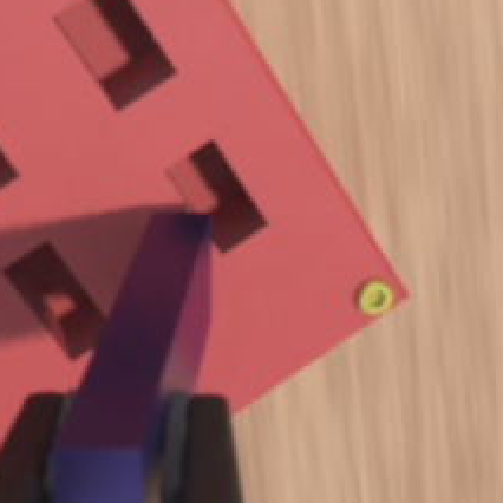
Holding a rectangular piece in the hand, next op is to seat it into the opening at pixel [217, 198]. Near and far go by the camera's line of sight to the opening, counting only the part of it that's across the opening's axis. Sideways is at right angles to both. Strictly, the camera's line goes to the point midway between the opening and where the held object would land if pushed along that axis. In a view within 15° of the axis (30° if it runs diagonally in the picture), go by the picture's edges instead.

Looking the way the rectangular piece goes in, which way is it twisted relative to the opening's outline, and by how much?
Clockwise, 31°

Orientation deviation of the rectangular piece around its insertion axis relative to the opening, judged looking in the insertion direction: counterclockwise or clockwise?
clockwise

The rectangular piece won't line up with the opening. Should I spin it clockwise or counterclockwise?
Spin it 31° counterclockwise.

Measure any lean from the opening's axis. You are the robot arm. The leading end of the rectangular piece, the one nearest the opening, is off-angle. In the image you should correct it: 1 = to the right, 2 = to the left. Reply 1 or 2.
2

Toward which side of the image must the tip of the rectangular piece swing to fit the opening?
Left

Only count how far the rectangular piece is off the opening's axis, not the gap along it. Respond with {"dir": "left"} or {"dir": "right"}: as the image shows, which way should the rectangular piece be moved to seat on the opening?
{"dir": "right"}

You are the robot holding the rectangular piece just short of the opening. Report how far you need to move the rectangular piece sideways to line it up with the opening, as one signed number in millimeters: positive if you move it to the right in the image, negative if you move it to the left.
+10 mm

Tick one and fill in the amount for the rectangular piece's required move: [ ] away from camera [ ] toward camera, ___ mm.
Toward camera, 4 mm

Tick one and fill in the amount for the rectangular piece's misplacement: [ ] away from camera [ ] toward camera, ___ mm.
Away from camera, 4 mm

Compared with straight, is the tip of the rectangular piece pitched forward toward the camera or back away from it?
The tip is pitched back away from the camera.

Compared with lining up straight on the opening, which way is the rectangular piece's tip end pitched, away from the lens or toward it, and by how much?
Away from the lens, 12°
